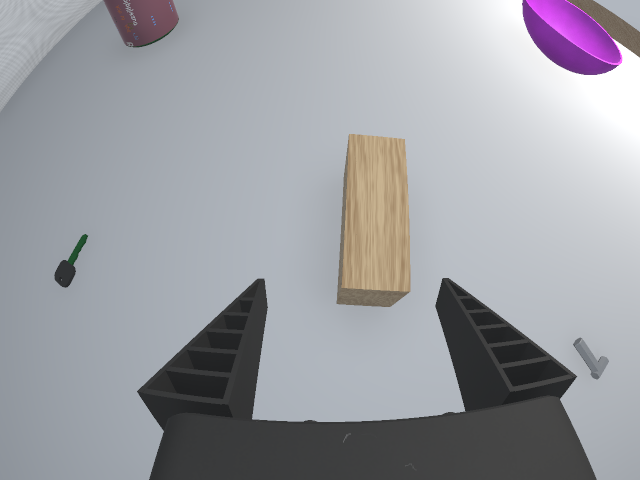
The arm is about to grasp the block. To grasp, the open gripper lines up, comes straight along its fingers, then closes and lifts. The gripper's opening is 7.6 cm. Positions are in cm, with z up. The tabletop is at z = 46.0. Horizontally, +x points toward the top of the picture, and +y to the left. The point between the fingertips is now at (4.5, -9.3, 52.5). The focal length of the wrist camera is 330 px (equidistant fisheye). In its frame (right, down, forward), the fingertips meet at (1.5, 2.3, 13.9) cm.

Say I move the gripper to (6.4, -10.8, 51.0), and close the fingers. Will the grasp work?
Yes.

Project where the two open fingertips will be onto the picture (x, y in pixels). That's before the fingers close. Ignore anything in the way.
(303, 262) and (452, 261)

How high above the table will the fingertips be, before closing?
5.0 cm

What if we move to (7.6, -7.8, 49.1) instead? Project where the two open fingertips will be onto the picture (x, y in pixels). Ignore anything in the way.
(252, 250) and (388, 250)
